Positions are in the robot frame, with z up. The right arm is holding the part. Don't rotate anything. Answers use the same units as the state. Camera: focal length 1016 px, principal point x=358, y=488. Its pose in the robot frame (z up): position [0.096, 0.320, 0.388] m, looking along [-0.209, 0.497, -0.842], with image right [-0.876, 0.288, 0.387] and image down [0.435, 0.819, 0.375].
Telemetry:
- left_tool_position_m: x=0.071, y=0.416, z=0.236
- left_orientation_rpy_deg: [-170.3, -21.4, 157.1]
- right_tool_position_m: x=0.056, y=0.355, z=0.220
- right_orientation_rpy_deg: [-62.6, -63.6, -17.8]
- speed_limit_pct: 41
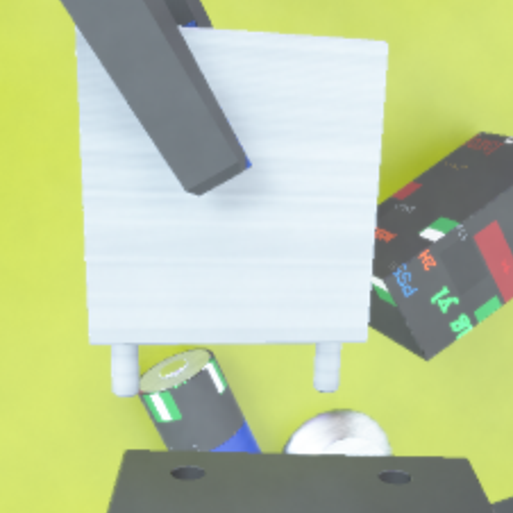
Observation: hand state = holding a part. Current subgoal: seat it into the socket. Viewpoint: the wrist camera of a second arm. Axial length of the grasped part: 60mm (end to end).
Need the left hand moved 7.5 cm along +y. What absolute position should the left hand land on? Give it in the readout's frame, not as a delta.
x=0.071, y=0.491, z=0.236
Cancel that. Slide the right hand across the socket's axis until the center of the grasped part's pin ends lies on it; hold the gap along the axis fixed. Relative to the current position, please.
x=-0.007, y=0.003, z=0.016
